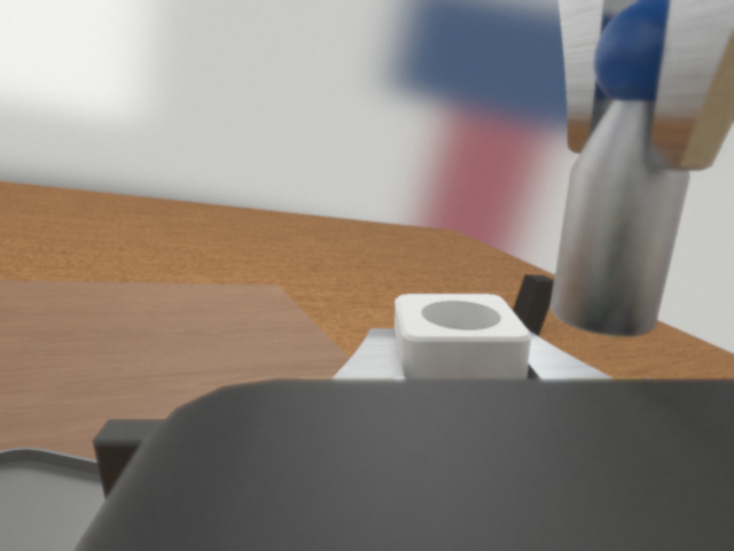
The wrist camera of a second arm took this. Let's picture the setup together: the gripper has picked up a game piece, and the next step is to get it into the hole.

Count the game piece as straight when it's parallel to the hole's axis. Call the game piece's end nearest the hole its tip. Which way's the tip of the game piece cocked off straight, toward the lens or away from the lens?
Away

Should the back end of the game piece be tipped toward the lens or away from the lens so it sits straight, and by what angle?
Away from the lens, 2°

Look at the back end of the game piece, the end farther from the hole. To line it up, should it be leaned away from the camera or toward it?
Away

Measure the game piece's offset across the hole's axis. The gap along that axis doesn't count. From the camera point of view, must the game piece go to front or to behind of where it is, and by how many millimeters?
To behind, 19.0 mm

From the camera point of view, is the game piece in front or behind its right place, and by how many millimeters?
In front, 19.0 mm

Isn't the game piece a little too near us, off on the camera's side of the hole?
Yes

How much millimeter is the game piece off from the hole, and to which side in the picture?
25.6 mm to the right
